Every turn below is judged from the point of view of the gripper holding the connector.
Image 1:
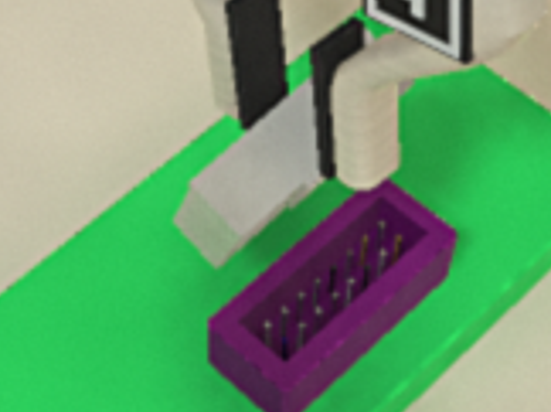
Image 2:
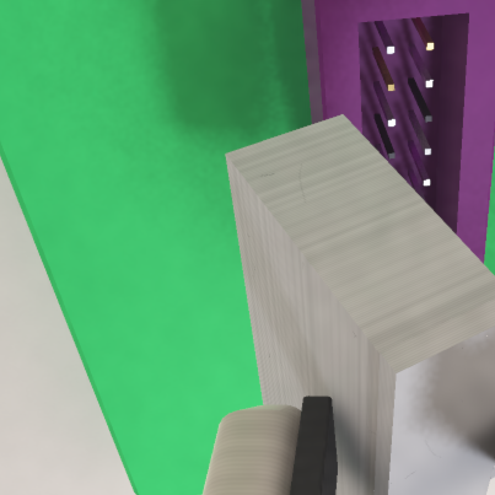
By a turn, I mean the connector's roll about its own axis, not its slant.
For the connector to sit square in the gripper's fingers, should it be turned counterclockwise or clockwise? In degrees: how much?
Counterclockwise, 4 degrees
